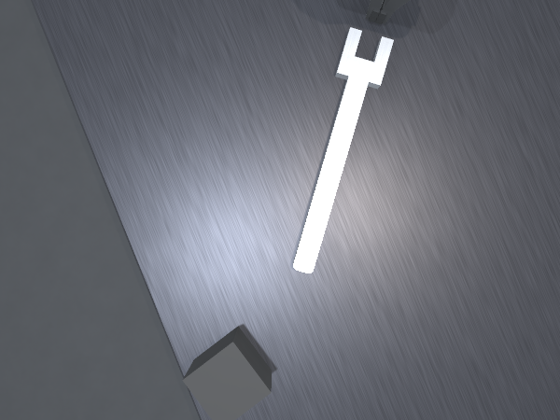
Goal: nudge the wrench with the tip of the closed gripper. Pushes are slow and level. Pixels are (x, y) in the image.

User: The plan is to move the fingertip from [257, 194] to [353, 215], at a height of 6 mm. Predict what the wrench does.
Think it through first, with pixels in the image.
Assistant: In the image, it goes mostly right.
The center of mass is at [339, 142].
The push's line passes below the center of mass.
Pushing right, below the center of mass, turns it counterclockwise.
Answer: It slides, and turns counterclockwise by about 25° (seen from above).
